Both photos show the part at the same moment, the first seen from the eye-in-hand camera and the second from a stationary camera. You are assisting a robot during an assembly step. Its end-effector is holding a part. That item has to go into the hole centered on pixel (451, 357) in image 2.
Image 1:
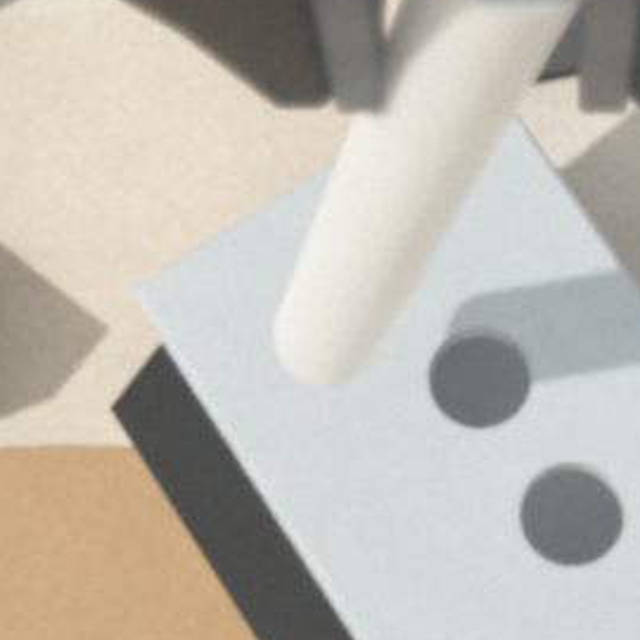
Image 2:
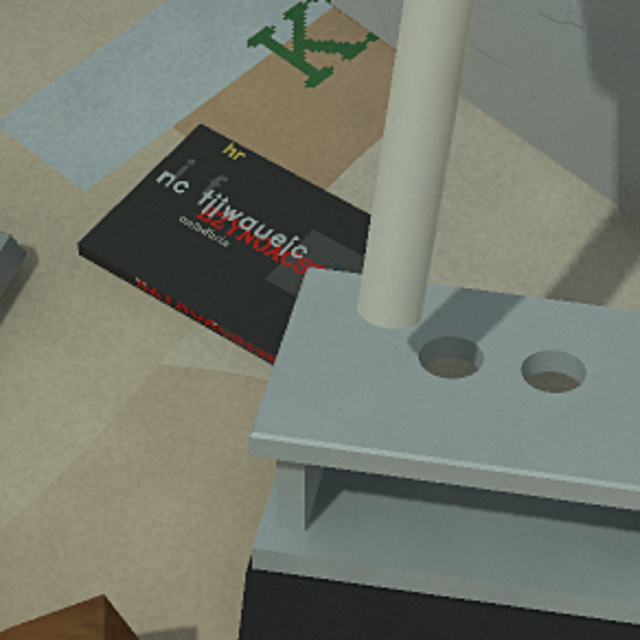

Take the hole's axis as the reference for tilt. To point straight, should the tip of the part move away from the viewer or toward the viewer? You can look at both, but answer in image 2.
away
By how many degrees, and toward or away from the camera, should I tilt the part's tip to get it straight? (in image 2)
7.7 degrees, away from the camera.
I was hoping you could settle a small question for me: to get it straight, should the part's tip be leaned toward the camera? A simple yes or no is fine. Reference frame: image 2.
No
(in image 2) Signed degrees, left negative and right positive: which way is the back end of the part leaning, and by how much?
+6.4°
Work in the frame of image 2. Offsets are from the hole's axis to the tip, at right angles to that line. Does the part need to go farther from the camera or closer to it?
Farther from the camera, by 6.8 mm.
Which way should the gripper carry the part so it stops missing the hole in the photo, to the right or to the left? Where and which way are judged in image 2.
It should carry it to the right.
